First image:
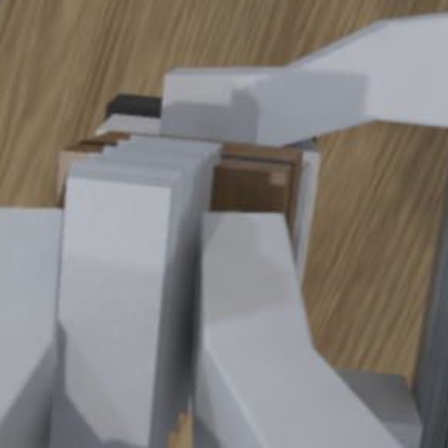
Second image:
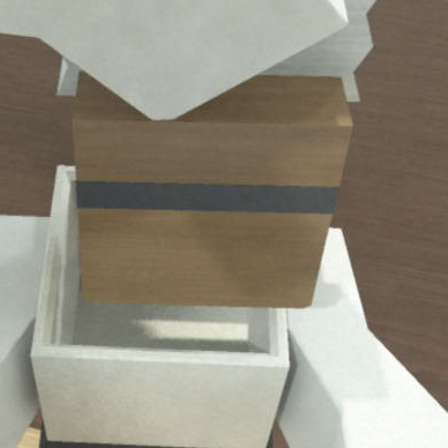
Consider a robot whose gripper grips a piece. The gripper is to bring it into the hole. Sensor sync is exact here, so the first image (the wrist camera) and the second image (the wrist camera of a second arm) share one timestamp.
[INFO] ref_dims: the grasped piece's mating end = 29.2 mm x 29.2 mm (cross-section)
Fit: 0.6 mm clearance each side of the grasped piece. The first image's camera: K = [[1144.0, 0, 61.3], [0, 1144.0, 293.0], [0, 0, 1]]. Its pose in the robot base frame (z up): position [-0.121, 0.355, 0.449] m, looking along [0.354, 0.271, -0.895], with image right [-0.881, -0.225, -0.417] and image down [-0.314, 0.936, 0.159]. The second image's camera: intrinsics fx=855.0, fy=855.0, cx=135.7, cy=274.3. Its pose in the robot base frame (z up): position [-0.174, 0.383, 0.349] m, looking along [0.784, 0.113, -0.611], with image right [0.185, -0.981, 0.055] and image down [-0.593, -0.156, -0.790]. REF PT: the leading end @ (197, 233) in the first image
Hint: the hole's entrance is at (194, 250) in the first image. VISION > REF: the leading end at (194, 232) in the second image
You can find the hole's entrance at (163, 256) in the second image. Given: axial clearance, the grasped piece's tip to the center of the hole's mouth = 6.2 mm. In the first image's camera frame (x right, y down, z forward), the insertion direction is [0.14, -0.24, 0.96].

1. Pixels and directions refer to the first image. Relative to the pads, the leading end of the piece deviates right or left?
right
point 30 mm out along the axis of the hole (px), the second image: (169, 105)
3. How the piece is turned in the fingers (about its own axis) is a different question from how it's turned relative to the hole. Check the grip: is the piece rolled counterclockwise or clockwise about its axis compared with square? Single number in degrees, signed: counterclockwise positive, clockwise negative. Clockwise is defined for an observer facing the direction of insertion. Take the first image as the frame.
-3.2
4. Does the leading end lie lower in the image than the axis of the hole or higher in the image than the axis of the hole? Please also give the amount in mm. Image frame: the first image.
4.1 mm higher
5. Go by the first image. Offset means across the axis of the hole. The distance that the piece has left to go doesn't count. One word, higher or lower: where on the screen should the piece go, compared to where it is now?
lower
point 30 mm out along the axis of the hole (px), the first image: (188, 297)
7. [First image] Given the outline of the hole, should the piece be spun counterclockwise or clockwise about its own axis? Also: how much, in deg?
1.3° clockwise
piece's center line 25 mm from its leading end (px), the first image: (167, 266)
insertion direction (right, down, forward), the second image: [0.00, 0.58, 0.81]
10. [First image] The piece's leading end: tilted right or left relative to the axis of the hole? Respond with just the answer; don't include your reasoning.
right
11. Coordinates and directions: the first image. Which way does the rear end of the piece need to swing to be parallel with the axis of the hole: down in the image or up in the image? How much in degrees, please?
0.7° down
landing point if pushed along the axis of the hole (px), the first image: (198, 225)
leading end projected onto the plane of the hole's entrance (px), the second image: (191, 258)
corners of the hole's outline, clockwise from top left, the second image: (70, 175), (263, 182), (271, 350), (49, 340)
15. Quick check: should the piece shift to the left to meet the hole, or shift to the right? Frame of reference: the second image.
It should shift to the left.
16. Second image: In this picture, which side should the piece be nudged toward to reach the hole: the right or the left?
It should be nudged toward the left.
